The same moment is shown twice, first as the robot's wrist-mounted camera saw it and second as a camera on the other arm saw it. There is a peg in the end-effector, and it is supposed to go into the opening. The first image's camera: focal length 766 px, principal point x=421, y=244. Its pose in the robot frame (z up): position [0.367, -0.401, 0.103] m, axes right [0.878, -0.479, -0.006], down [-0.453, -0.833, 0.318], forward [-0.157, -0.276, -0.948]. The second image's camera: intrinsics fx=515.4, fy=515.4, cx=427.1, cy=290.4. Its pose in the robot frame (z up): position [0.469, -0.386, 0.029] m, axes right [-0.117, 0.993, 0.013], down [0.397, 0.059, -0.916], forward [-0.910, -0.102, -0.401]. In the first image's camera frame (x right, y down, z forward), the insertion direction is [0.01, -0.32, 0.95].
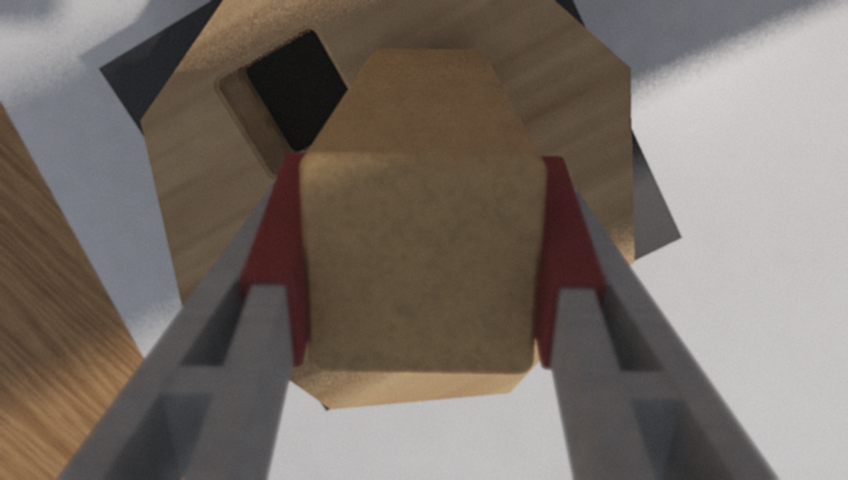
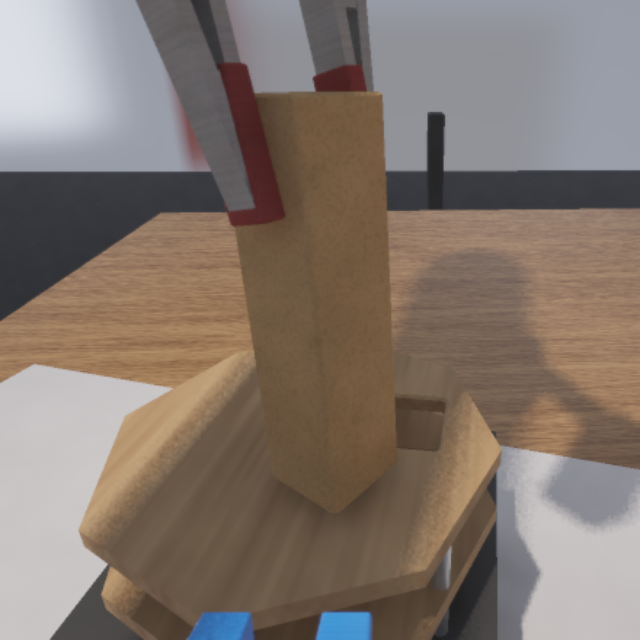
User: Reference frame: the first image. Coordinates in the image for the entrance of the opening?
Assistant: x=292, y=105

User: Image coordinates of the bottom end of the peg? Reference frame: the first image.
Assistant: x=428, y=105

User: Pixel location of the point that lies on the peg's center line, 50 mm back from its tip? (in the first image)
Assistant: x=426, y=156

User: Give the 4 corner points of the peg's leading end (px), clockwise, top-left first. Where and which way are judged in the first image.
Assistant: x=374, y=50, x=483, y=51, x=479, y=158, x=375, y=156

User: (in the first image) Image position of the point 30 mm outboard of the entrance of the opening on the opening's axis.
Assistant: x=268, y=126

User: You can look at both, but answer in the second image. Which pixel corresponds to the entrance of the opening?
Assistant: x=403, y=419

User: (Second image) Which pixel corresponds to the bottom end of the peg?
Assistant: x=336, y=468

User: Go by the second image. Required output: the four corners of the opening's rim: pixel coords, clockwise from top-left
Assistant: x=373, y=393, x=446, y=399, x=439, y=449, x=355, y=442

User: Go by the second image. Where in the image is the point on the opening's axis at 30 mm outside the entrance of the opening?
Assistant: x=403, y=342

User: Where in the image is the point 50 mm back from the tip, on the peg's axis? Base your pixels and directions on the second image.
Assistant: x=321, y=312

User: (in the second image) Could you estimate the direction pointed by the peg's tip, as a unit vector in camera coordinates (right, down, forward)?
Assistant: [0.01, 0.93, 0.38]

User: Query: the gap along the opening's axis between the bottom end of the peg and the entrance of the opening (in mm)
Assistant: 2.8 mm

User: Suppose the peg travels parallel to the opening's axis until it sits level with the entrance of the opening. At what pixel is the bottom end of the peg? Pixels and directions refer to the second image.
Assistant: x=336, y=475

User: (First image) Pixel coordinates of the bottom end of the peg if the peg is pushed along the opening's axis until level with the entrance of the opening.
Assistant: x=428, y=103

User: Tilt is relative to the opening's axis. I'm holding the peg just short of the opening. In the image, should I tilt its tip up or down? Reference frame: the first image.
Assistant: Down

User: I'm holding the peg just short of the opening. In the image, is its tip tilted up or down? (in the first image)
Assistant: Up

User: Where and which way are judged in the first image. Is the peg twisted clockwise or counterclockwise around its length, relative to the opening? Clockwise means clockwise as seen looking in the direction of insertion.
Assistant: Clockwise

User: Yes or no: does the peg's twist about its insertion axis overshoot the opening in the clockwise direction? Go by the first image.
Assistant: Yes

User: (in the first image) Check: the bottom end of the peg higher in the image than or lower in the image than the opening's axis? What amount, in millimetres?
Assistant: Higher, 0.3 mm

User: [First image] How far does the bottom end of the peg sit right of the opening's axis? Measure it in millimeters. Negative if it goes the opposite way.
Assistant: 32.6

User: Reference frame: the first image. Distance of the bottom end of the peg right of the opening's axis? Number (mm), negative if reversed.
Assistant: 32.6

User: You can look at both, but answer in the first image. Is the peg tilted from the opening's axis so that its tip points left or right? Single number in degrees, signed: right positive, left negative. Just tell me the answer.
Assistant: 1

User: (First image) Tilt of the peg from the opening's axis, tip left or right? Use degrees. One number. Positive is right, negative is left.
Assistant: 1

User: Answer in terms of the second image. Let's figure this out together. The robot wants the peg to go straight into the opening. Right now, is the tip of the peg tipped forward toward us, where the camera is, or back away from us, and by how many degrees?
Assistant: Forward toward us, 2 degrees.

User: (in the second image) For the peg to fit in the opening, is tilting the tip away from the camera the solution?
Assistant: Yes
